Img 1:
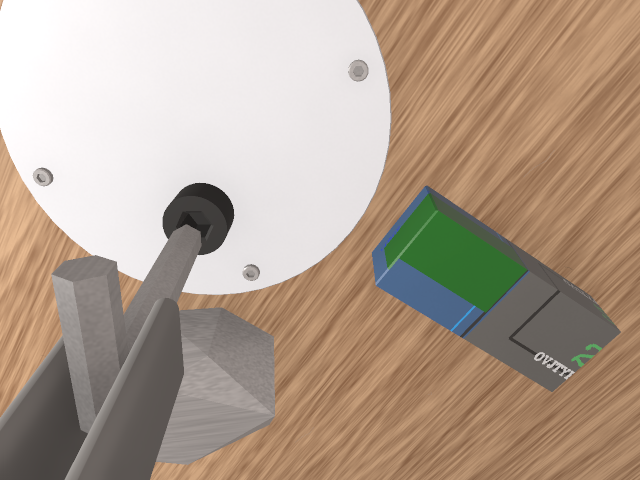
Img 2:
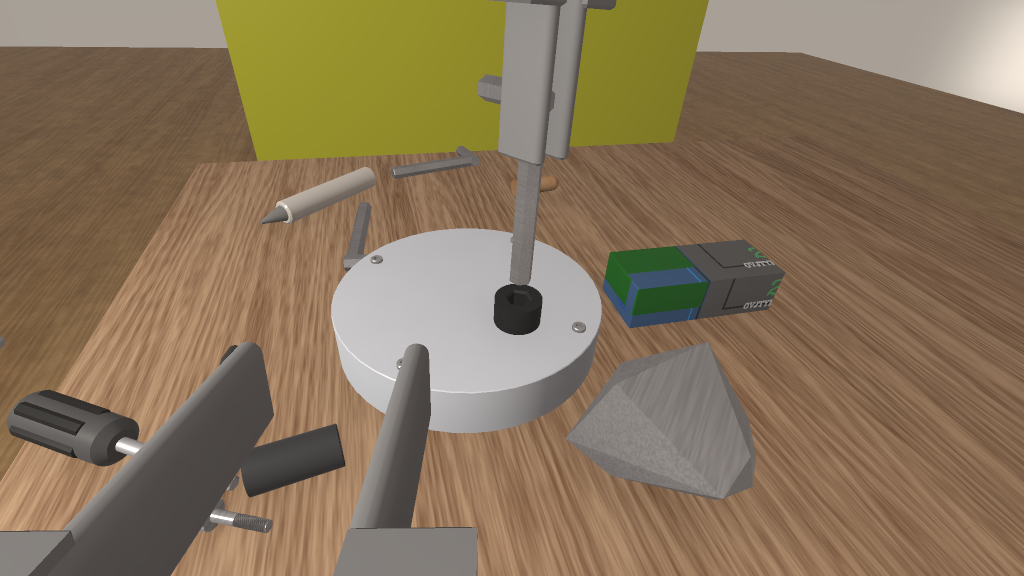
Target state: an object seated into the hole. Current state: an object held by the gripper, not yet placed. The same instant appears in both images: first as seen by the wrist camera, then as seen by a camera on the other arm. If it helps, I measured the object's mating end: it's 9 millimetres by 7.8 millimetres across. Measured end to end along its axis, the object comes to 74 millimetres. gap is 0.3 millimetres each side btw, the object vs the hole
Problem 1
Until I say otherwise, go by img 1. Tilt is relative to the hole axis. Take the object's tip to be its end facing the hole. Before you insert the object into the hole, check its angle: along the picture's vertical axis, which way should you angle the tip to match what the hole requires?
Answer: Up

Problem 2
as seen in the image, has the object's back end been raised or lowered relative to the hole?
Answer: it's been raised.

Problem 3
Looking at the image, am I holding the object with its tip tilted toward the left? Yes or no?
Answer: Yes
